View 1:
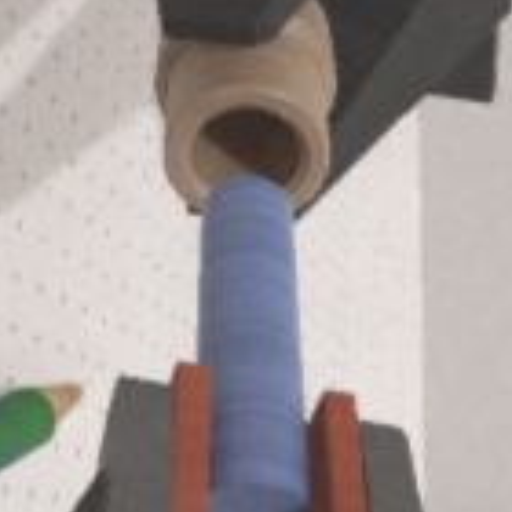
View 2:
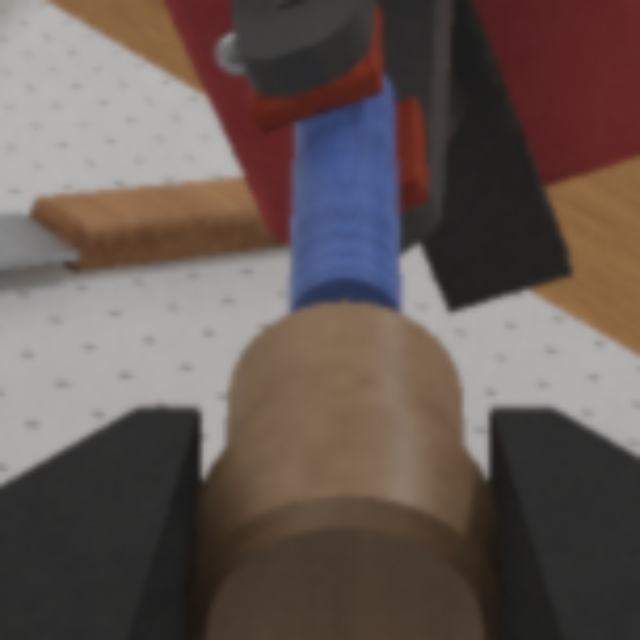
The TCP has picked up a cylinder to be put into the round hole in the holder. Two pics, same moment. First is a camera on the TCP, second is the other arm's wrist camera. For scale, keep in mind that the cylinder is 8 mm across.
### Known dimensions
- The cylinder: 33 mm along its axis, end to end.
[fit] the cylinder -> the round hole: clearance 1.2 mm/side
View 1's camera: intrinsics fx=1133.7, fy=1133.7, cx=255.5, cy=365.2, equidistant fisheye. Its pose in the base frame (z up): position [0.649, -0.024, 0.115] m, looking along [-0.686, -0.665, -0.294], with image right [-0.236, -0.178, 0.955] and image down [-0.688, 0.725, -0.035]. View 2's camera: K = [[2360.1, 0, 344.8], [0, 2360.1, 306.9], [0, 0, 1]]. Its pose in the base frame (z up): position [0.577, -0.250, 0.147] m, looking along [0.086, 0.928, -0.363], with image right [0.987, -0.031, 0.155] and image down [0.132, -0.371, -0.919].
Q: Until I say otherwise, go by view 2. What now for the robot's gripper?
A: It's lined up and straight, so guide it straight in.
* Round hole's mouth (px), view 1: [246, 159]
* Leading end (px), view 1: [246, 214]
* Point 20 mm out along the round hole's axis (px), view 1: [248, 302]
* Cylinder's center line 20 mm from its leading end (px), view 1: [249, 378]
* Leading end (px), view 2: [345, 326]
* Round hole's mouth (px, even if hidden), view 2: [345, 397]
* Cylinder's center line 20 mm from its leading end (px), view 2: [345, 182]
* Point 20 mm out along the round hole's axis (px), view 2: [345, 240]
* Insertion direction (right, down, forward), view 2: [0.00, 0.55, -0.84]
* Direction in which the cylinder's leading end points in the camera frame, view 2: [0.00, 0.55, -0.84]
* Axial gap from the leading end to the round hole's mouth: 8 mm
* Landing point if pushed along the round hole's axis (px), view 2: [345, 397]
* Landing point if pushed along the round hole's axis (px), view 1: [246, 159]
